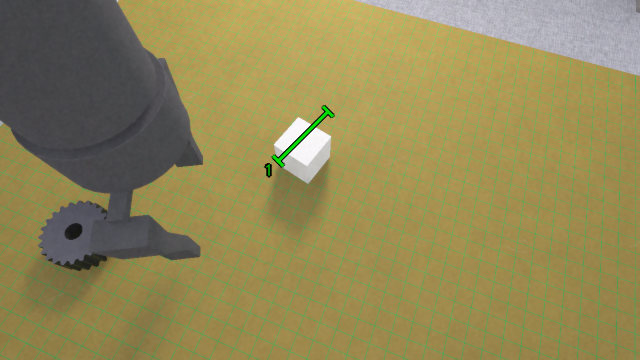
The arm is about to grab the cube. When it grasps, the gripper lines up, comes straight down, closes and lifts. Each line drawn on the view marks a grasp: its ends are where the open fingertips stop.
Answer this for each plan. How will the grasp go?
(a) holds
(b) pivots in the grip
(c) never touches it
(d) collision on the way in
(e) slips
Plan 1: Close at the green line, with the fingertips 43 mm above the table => c
